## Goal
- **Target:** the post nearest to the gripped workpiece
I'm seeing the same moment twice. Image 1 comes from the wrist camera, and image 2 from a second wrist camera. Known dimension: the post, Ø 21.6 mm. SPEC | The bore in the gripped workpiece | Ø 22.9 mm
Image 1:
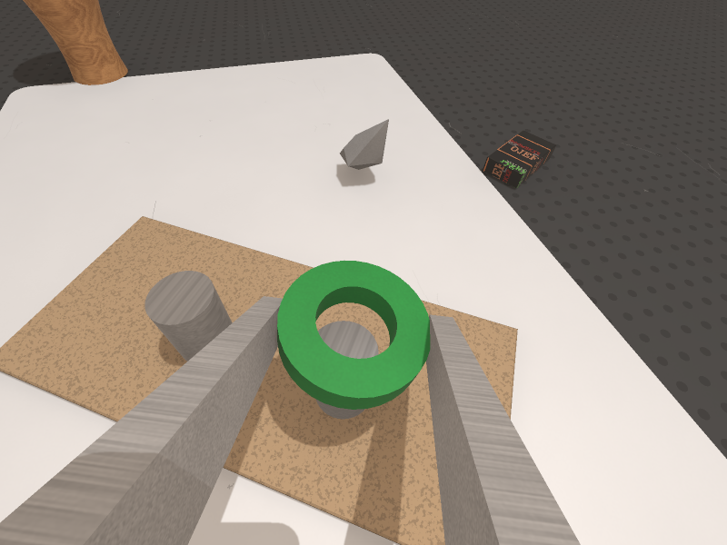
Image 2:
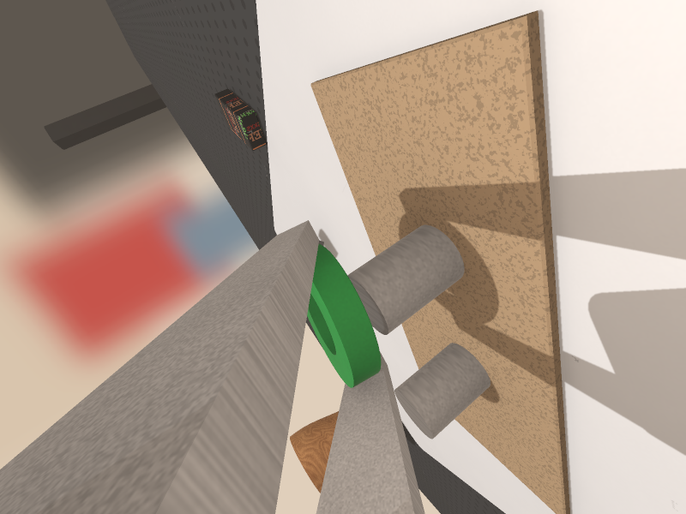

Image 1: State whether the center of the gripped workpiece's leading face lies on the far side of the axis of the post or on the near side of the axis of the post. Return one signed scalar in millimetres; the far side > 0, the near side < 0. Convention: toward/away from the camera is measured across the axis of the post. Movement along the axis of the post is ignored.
2.7

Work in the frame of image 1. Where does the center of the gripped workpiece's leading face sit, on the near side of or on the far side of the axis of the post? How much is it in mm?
2.7 mm to the far side
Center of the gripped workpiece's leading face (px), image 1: (352, 335)
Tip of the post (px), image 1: (343, 352)
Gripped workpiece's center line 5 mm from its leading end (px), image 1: (354, 326)
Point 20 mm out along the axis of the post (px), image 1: (342, 318)
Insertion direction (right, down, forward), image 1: [-0.03, 0.63, 0.78]
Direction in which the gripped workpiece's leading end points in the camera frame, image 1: [-0.18, 0.63, 0.75]
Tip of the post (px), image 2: (365, 305)
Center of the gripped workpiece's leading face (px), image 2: (343, 307)
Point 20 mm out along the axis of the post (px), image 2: (311, 344)
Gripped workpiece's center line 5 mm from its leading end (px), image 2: (329, 314)
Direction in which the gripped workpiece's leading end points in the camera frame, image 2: [0.88, -0.39, 0.29]
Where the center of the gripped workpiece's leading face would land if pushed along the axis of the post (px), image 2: (358, 297)
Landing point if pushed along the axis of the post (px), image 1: (351, 343)

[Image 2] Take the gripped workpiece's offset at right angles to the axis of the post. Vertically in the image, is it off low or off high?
High

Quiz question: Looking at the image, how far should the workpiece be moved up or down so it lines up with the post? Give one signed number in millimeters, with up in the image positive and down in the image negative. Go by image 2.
-3.4 mm
